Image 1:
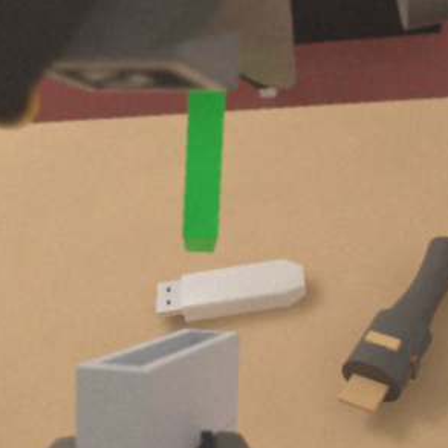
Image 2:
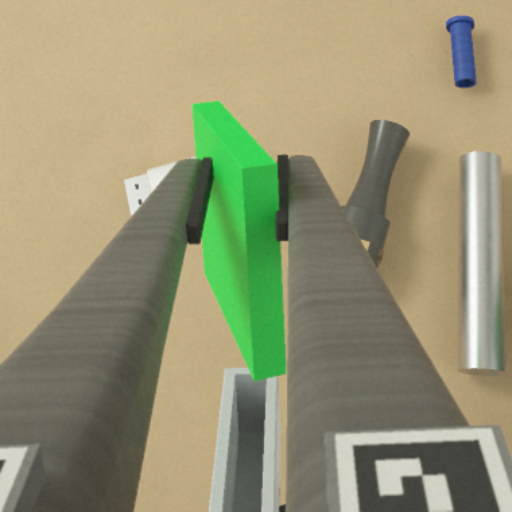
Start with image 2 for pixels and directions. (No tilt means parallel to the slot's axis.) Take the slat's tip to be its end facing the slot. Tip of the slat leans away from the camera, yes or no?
No
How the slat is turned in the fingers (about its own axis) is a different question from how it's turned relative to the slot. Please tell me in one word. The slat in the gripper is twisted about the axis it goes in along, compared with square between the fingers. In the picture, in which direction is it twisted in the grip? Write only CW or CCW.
CCW
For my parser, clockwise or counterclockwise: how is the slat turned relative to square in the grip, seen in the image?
counterclockwise
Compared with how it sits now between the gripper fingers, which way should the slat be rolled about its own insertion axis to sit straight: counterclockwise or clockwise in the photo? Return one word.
clockwise
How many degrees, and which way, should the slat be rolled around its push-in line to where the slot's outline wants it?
17° clockwise.
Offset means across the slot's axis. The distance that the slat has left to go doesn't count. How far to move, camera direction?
21.7 mm toward the camera.
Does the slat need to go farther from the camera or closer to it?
Closer to the camera, by 21.7 mm.
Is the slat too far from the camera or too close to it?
Too far from the camera, by 21.7 mm.
